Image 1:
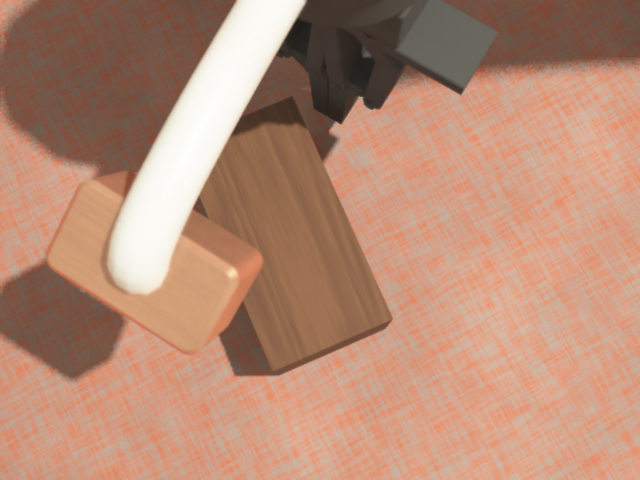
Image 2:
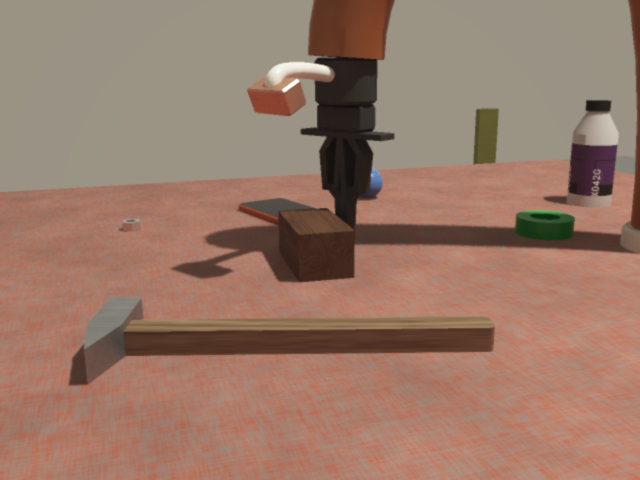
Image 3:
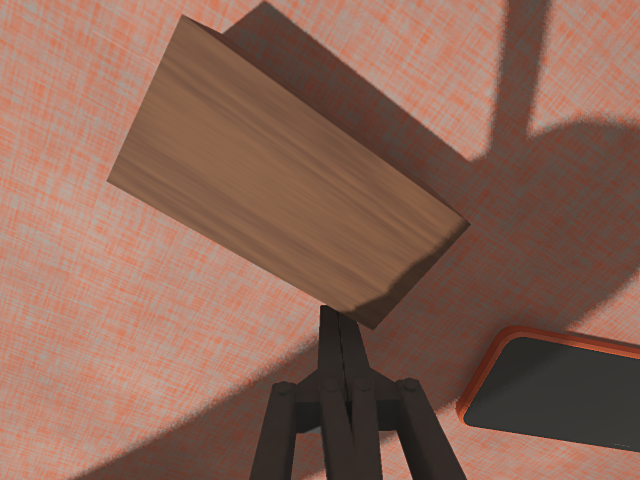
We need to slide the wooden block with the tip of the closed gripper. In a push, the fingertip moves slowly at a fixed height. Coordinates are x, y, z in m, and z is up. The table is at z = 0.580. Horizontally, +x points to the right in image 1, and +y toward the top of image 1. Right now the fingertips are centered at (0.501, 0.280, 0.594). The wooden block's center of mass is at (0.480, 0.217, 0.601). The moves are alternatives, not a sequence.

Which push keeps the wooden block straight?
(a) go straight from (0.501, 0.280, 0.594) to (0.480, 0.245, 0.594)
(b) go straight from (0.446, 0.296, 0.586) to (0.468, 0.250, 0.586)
(b)
